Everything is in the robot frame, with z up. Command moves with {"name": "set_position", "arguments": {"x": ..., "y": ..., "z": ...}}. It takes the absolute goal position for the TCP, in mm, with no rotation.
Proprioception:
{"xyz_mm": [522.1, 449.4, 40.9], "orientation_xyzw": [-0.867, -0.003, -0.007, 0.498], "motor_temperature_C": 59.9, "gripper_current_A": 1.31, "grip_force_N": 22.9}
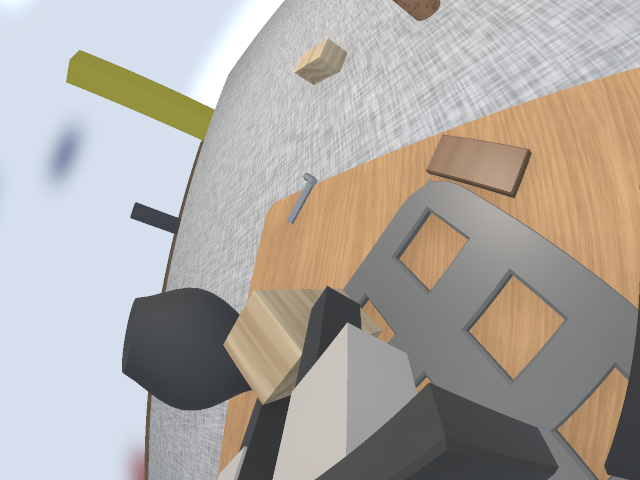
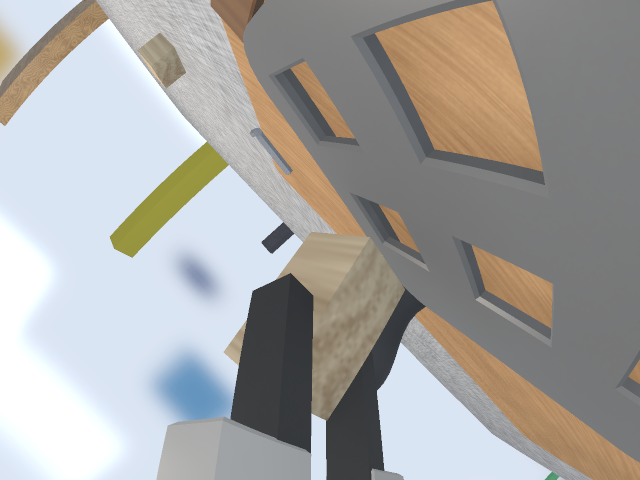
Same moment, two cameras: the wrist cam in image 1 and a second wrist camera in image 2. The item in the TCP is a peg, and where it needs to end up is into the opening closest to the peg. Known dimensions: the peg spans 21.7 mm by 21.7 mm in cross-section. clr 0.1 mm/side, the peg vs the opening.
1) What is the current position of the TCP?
[522.1, 449.4, 40.9]
